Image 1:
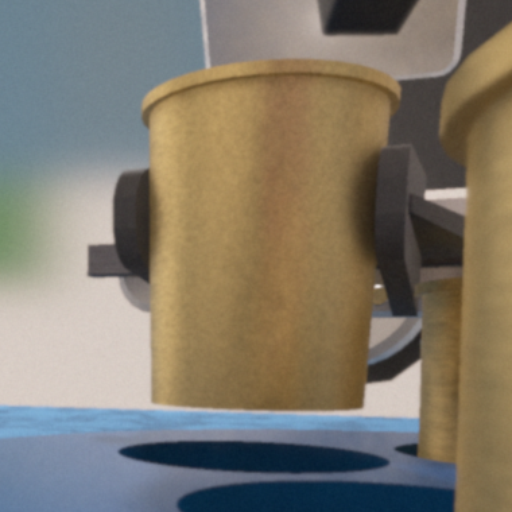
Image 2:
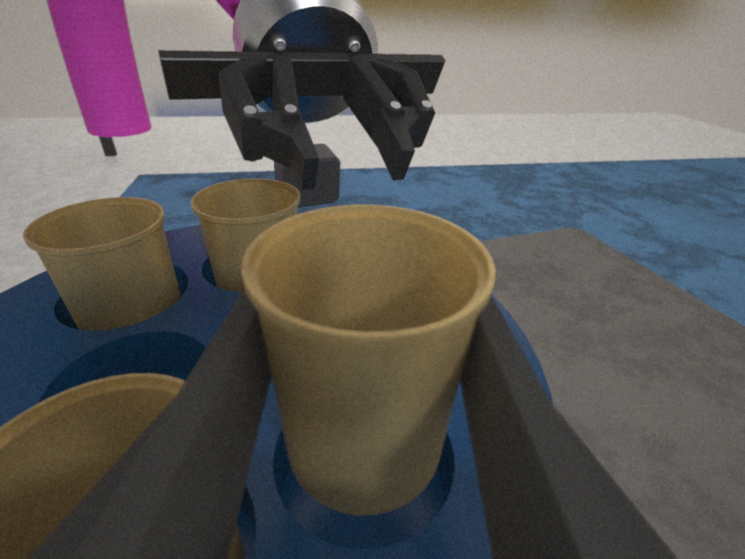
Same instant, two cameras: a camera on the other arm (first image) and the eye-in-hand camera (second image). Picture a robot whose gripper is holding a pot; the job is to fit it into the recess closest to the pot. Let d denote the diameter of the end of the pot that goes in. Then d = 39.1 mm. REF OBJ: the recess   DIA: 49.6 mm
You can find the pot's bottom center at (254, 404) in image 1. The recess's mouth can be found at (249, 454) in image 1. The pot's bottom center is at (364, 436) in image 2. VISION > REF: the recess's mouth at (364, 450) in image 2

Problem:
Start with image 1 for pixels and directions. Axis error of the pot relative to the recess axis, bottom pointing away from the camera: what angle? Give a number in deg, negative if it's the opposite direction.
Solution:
0

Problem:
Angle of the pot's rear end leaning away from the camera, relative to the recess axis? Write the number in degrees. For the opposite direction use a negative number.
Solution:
0

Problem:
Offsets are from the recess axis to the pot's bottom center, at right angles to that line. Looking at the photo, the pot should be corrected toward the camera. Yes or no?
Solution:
Yes

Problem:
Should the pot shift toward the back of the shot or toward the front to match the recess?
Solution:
Toward the front
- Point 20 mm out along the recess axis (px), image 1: (253, 347)
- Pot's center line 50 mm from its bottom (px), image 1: (265, 131)
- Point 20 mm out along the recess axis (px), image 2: (365, 402)
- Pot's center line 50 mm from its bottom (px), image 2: (368, 275)
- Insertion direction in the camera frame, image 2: [-0.03, 0.83, 0.55]
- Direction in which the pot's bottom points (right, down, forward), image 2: [-0.03, 0.83, 0.56]
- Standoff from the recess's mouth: 9 mm
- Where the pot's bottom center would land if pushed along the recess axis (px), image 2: (363, 458)
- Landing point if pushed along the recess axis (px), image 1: (252, 453)
